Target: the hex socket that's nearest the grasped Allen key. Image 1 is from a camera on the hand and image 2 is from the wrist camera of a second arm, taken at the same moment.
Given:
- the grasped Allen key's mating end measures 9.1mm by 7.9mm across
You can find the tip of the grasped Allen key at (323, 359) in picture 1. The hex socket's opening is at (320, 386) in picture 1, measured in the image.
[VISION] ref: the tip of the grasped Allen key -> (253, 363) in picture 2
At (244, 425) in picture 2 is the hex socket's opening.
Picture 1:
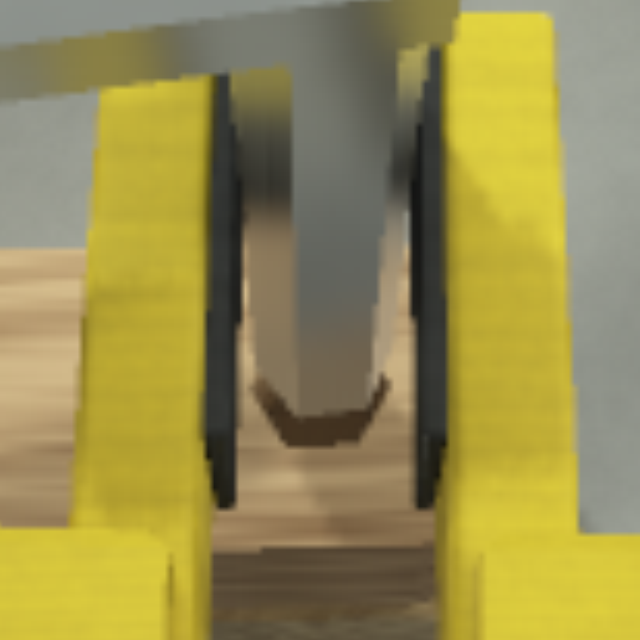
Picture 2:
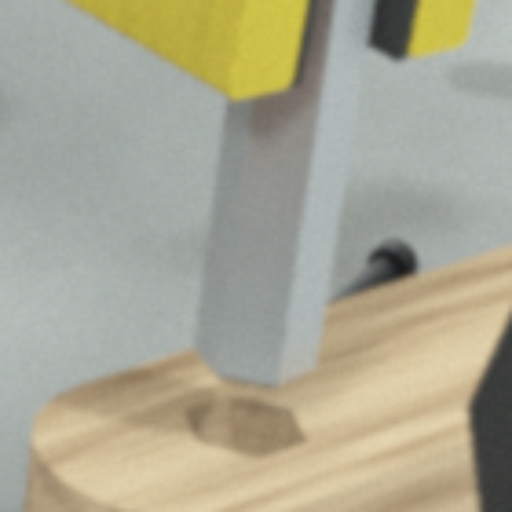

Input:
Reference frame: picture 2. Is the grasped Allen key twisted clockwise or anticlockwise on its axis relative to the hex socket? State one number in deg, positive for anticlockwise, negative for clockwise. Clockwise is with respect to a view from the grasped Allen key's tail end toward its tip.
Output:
+8
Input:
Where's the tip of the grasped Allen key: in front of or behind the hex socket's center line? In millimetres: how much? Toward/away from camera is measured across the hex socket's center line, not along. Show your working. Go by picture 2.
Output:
Picture 2: tip at (253, 363), hex socket at (244, 425)
Picture 1: tip at (323, 359), hex socket at (320, 386)
Let g be the gap along the axis, d the offset away from picture 2's camera, and s the offset to the right in picture 2
s ≈ -0.1 mm
In picture 2 it looks 4.6 mm out along the axis: 0.88 g + 0.48 d = 4.6
In picture 1 it looks 1.8 mm out along the axis: 0.33 g - 0.67 d + 0.67 s = 1.8
Solving: g = 5.3 mm, d = -0.2 mm
So: in front, 0.2 mm
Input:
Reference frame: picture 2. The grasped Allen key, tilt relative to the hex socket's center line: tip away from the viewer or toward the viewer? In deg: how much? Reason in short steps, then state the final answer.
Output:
Tip at (253, 363)
20 mm back along its center line: (290, 110)
If it were straight, that would be at (291, 111)
The difference has a component of 1.2 px away from the viewer
At about 5.56 px/mm, that's 1.2 / 5.56 = 0.2 mm
Its tail end leans asin(0.2 / 20) = 1° that way, so its tip points toward the viewer
So: toward, 1°
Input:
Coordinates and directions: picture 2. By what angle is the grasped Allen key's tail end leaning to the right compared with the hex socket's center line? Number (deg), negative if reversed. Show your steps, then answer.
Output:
Tip at (253, 363)
20 mm back along its center line: (290, 110)
If it were straight, that would be at (291, 111)
The difference has a component of 1.6 px to the left
At about 14.45 px/mm, that's 1.6 / 14.45 = 0.1 mm
Its tail end leans asin(0.1 / 20) = 0° that way
So: 0
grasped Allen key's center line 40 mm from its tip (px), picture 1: (329, 65)
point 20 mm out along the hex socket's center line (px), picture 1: (323, 273)
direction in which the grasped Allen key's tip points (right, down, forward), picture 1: [-0.03, 0.41, 0.91]
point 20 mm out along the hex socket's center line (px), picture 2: (282, 180)
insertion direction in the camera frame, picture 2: [-0.06, 0.85, 0.52]
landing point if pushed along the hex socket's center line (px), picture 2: (243, 426)
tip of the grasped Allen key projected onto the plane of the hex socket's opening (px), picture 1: (322, 386)
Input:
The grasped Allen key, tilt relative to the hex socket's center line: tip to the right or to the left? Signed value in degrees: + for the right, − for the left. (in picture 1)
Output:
0
